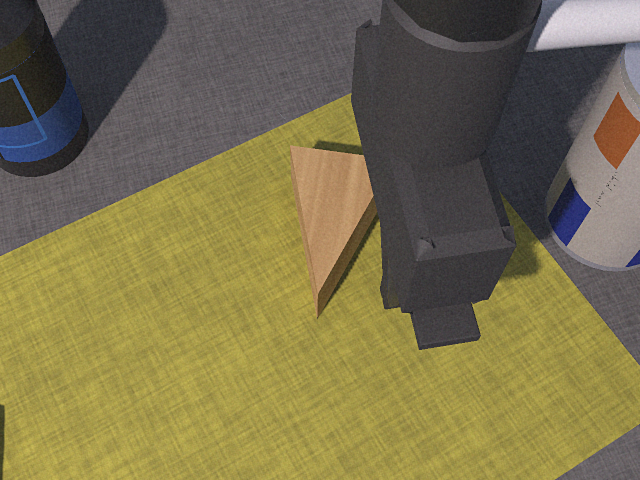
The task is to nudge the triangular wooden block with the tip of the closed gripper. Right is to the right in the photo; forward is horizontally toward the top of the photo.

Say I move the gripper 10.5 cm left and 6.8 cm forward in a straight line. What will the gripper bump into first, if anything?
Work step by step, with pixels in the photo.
Path of the gripper's tip: [390, 297] to [190, 180]
Height above the table: 0.9 cm to 0.9 cm
After 2.1 cm, a finger hits the triangular wooden block at [345, 242].
Answer: The triangular wooden block
